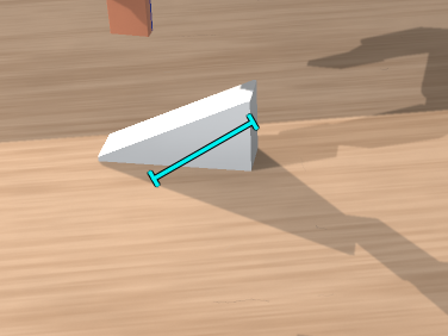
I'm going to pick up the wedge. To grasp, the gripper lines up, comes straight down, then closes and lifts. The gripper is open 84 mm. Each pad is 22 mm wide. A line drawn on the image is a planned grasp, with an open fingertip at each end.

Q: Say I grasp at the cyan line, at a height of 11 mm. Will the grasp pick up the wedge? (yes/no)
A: yes
